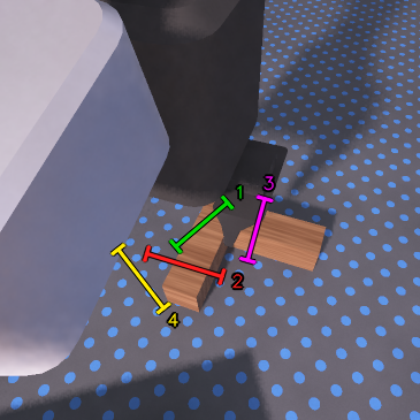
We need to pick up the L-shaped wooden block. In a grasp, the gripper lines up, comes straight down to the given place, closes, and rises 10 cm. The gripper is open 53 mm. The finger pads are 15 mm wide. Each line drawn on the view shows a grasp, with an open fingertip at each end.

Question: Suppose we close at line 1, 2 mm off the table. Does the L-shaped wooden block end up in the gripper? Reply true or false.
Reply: false
